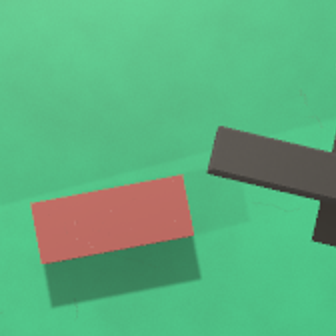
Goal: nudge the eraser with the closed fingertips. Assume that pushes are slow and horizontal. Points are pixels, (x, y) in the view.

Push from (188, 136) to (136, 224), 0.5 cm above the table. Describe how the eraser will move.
It slides, and turns clockwise by about 30° (seen from above).
